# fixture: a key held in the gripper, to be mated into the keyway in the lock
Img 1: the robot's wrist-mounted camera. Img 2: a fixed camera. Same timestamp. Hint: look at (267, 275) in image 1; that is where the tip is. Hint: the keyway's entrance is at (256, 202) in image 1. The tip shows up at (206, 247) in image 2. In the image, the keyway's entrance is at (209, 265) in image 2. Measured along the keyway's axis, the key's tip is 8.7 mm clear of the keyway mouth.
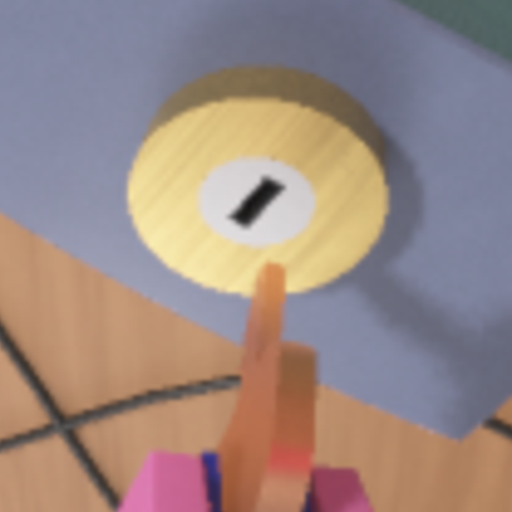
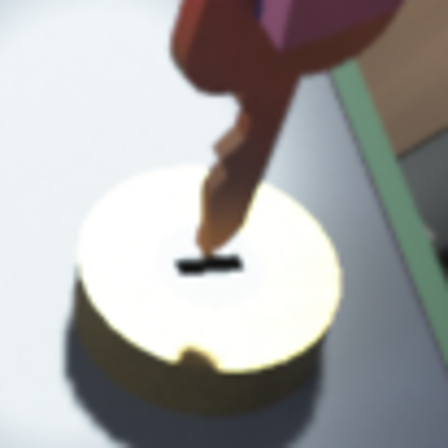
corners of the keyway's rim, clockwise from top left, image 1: (265, 174), (286, 186), (247, 229), (226, 218)

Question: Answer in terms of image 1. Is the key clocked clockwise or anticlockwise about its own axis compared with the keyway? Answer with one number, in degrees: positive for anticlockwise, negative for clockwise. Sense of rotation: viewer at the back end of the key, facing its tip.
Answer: 16.6

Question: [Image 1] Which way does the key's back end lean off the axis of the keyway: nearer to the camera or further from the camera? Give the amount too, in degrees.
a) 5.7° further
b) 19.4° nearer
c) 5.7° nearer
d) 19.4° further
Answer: c

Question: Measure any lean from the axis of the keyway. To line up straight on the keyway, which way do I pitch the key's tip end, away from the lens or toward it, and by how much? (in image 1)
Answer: Toward the lens, 5.7°
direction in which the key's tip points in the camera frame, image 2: [-0.18, 0.74, 0.64]
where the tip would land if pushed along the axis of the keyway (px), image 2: (194, 297)

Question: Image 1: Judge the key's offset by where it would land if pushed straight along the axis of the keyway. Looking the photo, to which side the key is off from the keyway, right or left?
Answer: Right

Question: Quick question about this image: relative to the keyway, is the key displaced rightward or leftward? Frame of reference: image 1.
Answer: It's displaced rightward.

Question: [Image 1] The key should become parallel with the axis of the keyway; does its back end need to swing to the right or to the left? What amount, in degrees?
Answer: 1.7° left
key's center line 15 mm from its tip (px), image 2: (239, 153)

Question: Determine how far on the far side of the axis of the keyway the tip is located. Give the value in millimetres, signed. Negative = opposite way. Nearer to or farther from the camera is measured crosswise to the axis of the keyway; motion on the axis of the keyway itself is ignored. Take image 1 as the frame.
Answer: 4.6

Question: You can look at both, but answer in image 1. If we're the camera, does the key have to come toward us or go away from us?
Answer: toward us
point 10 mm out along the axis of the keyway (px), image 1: (247, 249)
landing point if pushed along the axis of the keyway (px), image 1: (274, 234)
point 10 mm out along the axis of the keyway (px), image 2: (222, 207)
